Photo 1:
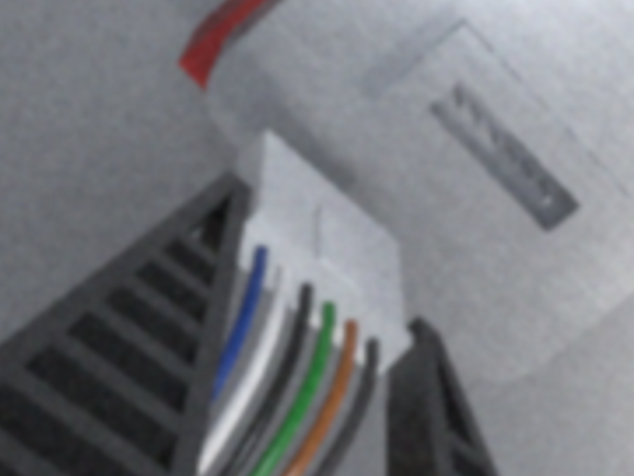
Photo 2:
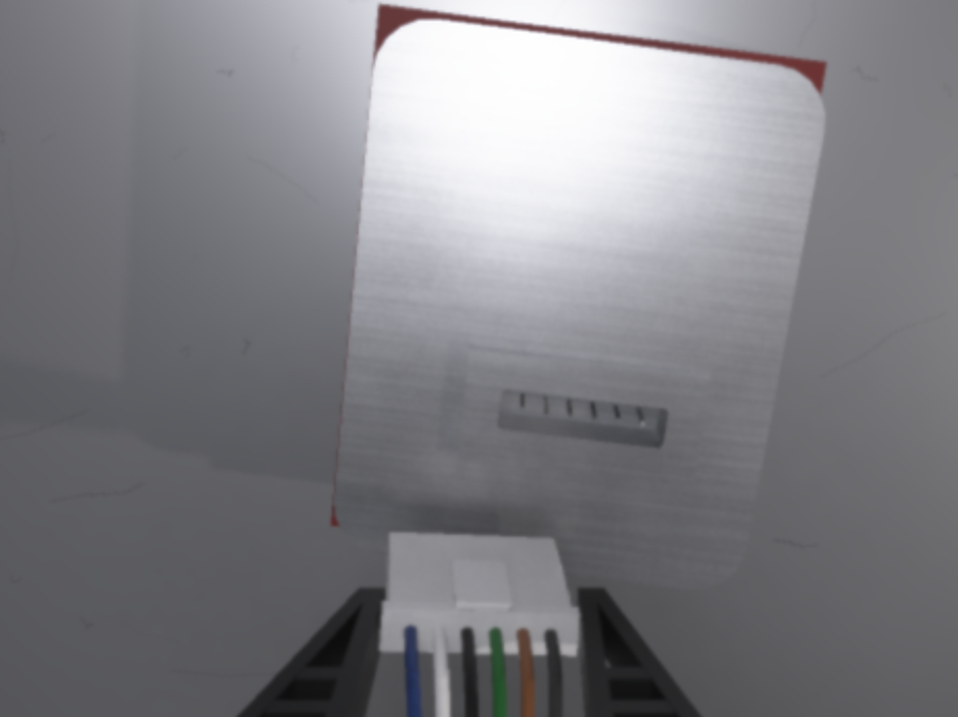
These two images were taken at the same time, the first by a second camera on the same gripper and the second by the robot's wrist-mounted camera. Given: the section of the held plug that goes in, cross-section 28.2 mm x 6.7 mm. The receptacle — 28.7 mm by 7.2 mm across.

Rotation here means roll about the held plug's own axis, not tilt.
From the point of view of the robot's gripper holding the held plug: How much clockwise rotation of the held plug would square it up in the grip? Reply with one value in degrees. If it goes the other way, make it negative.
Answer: -6
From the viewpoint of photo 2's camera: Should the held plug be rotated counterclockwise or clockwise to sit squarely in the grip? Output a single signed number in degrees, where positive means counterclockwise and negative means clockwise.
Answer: 6
